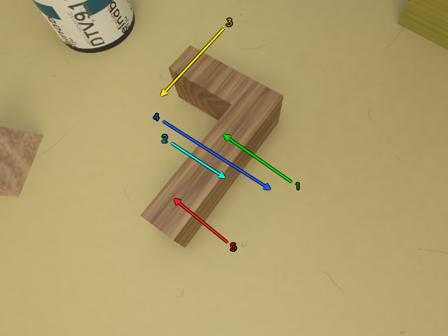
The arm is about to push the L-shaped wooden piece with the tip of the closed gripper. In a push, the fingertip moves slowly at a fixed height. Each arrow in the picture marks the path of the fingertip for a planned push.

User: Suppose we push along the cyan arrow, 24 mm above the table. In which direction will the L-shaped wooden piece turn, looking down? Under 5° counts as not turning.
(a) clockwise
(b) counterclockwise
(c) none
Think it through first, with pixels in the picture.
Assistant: The push goes from [171, 143] to [224, 177].
In the picture, it goes mostly right.
The center of mass is at [217, 136]. Projected to the push's height, it's at [215, 130].
The push's line passes below the center of mass.
Pushing right, below the center of mass, turns it counterclockwise.
Answer: b
